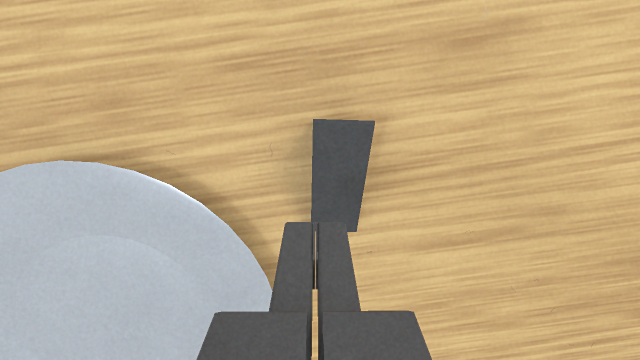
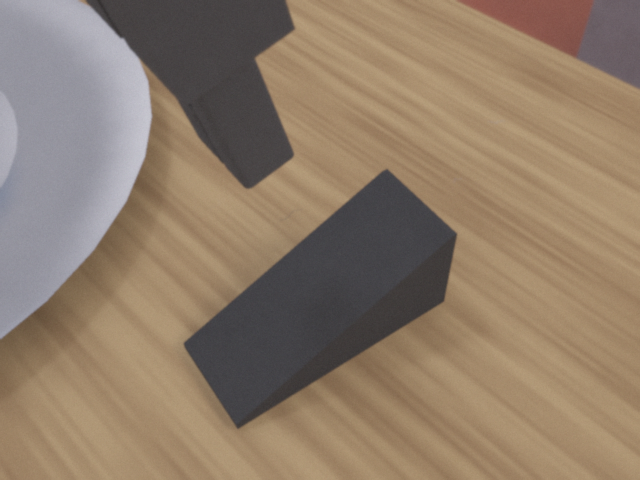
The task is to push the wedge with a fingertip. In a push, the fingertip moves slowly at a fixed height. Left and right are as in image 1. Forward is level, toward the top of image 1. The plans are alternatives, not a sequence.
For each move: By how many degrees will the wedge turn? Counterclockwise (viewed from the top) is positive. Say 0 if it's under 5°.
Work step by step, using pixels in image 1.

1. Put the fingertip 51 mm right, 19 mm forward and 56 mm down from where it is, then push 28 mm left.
Center of mass: (337, 165)
Path: (398, 166) to (352, 166)
The line of the push goes through the center of mass.
That leaves almost no lever to turn it.
Answer: 0

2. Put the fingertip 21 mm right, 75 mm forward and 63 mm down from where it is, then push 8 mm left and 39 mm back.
Center of mass: (337, 165)
Path: (350, 70) to (336, 138)
Looking along the push, its line passes 4 mm right of the center of mass.
That leaves almost no lever to turn it.
Answer: 0

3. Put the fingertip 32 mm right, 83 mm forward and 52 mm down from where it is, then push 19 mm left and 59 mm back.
Center of mass: (337, 165)
Path: (375, 50) to (337, 160)
Looking along the push, its line passes 2 mm right of the center of mass.
That leaves almost no lever to turn it.
Answer: 0

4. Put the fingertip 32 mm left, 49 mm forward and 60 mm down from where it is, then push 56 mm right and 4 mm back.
Center of mass: (337, 165)
Path: (261, 116) to (354, 123)
Looking along the push, its line passes 26 mm left of the center of mass.
Pushing on the left turns it clockwise.
Answer: -49

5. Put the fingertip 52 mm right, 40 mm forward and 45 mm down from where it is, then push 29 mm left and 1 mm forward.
Center of mass: (337, 165)
Path: (409, 132) to (356, 131)
Looking along the push, its line passes 21 mm right of the center of mass.
Pushing on the right turns it counterclockwise.
Answer: 24
